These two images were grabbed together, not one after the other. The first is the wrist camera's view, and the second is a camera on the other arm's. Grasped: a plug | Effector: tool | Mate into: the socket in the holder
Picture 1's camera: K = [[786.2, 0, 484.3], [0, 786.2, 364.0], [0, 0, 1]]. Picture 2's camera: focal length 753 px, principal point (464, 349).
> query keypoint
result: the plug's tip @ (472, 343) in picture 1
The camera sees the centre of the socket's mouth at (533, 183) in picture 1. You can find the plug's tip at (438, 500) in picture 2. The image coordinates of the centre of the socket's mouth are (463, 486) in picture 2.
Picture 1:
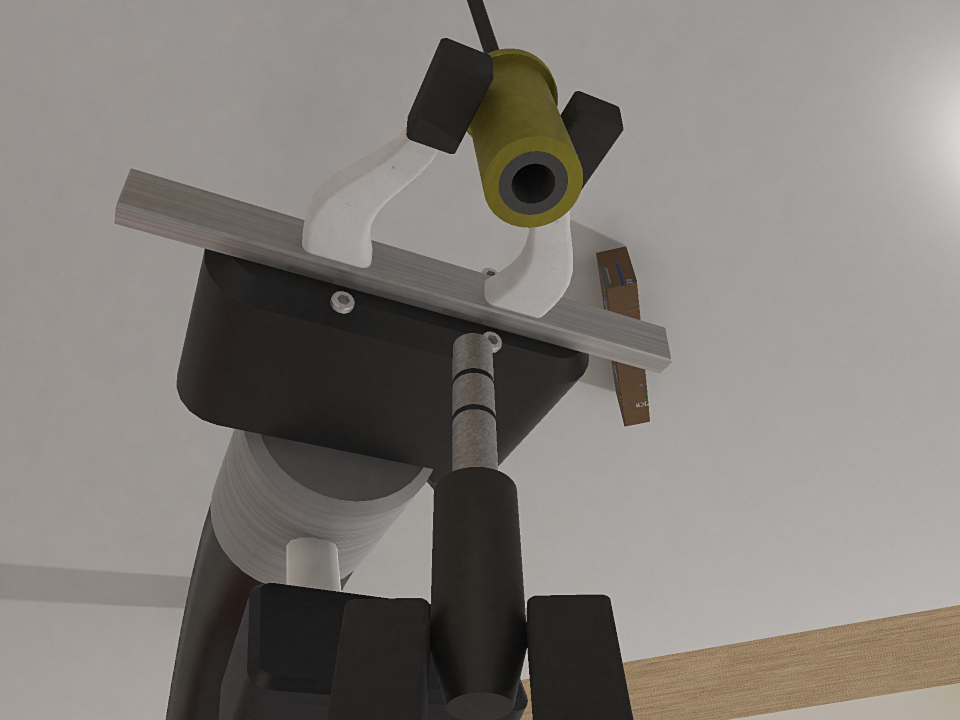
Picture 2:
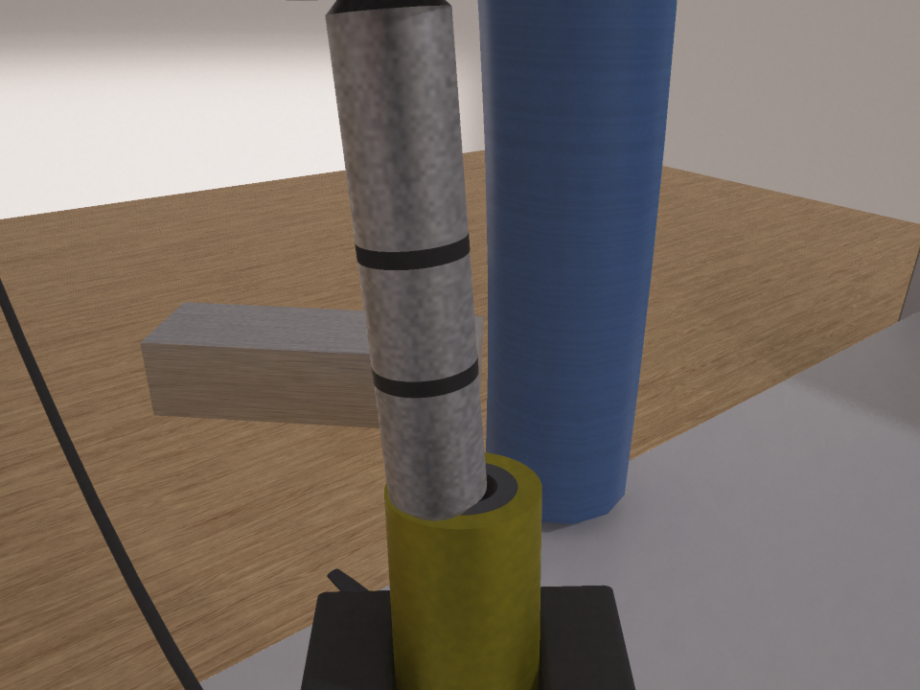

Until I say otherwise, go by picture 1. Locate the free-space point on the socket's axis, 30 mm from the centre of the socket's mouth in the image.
(568, 296)
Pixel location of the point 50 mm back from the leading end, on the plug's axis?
(478, 632)
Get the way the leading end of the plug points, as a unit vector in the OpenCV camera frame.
[-0.03, -0.69, 0.73]
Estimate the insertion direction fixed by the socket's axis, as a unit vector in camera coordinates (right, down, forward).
[-0.10, -0.65, 0.75]
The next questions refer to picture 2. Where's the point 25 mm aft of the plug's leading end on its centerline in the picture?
(397, 95)
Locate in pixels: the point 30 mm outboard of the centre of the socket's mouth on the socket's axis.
(456, 181)
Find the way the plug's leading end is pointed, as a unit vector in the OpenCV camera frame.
[0.07, 0.92, 0.38]
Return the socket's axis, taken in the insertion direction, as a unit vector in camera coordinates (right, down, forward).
[0.02, 0.95, 0.32]
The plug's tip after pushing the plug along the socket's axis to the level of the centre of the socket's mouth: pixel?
(444, 655)
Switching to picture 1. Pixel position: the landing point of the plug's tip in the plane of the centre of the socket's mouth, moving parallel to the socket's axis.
(465, 299)
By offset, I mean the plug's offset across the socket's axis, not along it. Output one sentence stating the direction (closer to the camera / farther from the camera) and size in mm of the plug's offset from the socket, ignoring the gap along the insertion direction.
The plug is 19 mm farther from the camera.
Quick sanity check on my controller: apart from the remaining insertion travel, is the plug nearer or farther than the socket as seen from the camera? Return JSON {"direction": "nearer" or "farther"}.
{"direction": "farther"}
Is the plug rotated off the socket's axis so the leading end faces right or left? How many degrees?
Right, 4.8 deg
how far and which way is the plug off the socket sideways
15 mm left
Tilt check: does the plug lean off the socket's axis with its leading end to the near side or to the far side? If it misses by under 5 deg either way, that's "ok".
ok
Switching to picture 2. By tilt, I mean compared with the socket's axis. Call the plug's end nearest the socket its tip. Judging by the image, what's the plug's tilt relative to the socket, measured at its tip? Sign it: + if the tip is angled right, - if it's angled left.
3.3°
